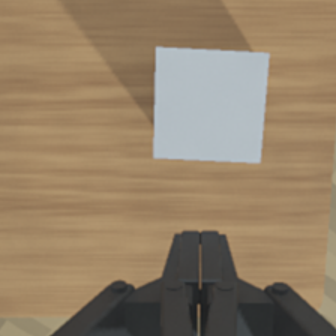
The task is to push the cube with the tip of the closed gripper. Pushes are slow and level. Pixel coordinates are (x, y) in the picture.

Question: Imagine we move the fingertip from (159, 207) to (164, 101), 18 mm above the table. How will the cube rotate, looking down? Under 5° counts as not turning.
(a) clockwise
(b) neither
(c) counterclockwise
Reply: a

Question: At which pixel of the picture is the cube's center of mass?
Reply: (209, 101)

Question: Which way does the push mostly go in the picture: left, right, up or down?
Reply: up
